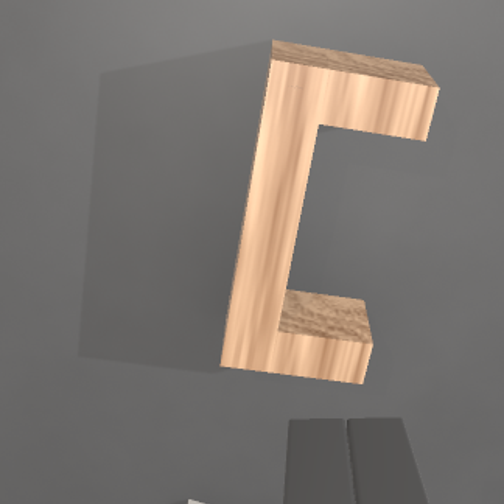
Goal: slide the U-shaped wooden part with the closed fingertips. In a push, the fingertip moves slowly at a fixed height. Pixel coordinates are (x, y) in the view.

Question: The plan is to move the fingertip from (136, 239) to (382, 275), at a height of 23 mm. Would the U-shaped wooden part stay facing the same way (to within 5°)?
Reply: No.
